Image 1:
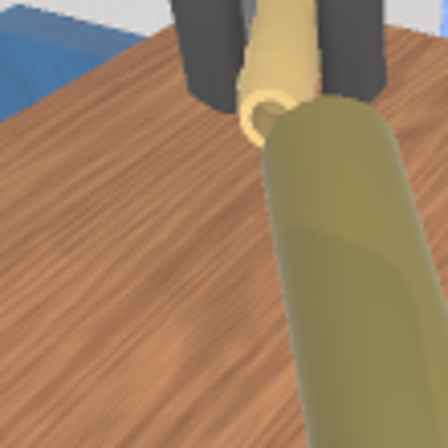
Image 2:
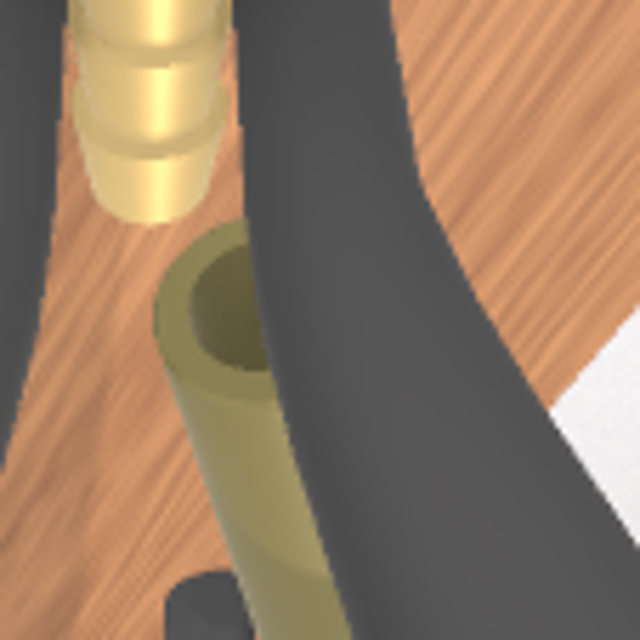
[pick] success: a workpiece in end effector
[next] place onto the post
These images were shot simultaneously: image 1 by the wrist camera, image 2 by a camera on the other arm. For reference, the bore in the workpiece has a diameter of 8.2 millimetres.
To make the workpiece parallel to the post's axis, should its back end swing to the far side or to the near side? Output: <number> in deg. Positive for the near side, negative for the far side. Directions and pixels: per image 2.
5
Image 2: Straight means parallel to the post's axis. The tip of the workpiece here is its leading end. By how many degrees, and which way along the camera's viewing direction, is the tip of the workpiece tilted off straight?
5° toward the camera
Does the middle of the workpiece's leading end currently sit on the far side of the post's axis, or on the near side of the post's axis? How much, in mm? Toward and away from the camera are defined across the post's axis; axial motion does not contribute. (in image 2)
near side, 1 mm
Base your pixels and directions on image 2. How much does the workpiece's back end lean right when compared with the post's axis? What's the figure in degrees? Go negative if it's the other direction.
11
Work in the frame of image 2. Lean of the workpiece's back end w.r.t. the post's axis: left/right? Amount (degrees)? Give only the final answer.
right, 11 degrees
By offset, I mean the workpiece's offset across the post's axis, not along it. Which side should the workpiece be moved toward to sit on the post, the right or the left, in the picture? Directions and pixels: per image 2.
left
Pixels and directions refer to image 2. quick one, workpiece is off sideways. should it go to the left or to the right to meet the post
to the left
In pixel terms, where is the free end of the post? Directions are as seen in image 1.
(271, 120)
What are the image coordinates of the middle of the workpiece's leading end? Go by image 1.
(329, 160)
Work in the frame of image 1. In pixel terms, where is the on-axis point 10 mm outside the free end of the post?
(260, 176)
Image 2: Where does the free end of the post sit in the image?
(149, 179)
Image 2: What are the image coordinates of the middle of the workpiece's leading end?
(261, 303)
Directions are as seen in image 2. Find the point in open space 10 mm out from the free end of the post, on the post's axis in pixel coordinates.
(149, 302)
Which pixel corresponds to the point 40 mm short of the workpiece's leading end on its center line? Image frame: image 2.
(336, 607)
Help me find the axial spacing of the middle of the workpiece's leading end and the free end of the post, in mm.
9 mm
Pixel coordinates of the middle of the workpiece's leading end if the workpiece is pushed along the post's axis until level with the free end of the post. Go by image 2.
(269, 192)
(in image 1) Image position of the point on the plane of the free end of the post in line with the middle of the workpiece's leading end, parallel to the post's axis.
(335, 110)
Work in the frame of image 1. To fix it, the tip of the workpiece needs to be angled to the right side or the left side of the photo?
It needs to be angled to the right side.
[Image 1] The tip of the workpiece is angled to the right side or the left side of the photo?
It is angled to the left side.
